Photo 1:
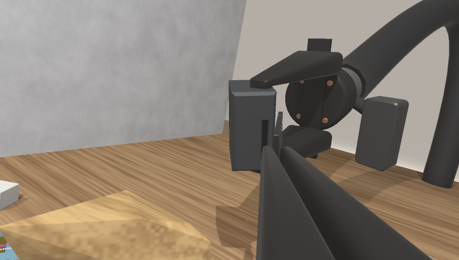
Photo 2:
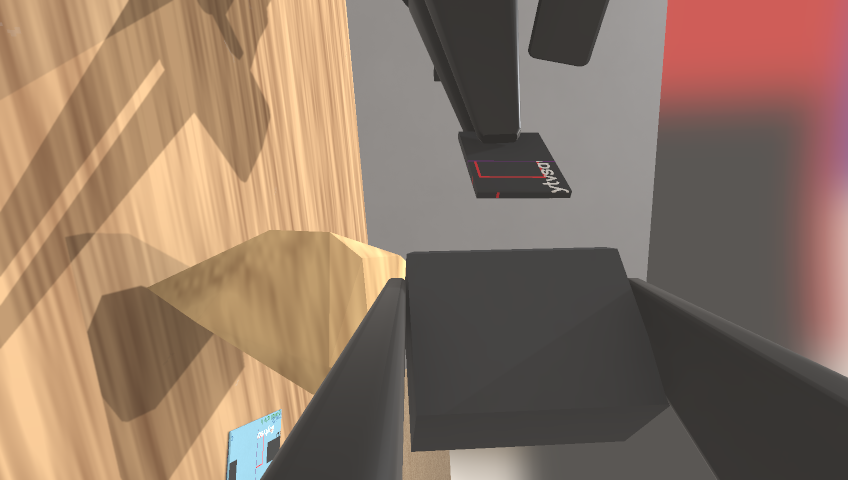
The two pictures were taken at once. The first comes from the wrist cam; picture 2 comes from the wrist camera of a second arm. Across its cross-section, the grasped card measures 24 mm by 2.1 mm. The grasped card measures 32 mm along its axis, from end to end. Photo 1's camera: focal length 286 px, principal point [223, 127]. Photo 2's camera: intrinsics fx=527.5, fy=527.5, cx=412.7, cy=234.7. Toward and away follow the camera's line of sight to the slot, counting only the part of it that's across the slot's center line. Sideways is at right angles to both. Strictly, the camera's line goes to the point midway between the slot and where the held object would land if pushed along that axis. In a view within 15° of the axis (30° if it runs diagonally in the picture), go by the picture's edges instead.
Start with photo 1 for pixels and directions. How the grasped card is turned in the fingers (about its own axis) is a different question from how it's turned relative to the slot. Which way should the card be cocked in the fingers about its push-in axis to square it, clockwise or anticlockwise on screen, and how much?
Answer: clockwise, 5°
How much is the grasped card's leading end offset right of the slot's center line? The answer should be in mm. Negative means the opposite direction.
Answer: 9.3
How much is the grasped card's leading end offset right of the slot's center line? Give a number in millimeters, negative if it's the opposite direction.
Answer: 9.3
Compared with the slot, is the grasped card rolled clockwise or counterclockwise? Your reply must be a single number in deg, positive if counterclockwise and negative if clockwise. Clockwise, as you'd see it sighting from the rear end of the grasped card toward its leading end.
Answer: 2
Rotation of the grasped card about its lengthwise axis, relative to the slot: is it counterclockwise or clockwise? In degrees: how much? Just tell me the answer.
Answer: 2 deg counterclockwise
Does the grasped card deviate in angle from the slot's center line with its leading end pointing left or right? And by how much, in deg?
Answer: 14 deg right
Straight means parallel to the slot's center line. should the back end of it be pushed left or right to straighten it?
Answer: right
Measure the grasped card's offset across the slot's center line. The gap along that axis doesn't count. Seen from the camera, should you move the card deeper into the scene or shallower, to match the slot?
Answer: Deeper
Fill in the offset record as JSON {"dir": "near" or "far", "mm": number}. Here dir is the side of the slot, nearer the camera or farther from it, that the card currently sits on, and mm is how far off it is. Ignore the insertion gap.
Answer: {"dir": "near", "mm": 7.2}
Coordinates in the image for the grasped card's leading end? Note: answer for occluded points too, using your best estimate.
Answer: [280, 133]
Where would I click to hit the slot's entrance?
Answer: [264, 141]
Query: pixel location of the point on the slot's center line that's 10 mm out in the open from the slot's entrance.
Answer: [267, 148]
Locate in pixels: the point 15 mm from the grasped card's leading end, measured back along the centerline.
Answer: [278, 145]
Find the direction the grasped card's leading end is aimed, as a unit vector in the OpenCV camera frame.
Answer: [0.24, -0.35, 0.91]
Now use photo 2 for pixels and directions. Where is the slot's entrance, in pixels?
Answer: [488, 259]
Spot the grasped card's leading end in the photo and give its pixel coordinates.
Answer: [524, 195]
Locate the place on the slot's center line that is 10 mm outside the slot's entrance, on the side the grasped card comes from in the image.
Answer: [482, 226]
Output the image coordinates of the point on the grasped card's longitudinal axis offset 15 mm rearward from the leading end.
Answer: [511, 164]
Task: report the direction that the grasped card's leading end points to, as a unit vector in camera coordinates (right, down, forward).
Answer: [0.08, 0.62, -0.78]
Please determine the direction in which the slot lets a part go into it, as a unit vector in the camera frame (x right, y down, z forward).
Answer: [0.06, 0.80, -0.59]
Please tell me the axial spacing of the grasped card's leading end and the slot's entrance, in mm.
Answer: 15.5
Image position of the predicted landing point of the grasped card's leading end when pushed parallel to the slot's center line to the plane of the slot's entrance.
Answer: [537, 245]
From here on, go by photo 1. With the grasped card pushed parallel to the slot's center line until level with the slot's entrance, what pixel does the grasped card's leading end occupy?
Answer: [274, 123]
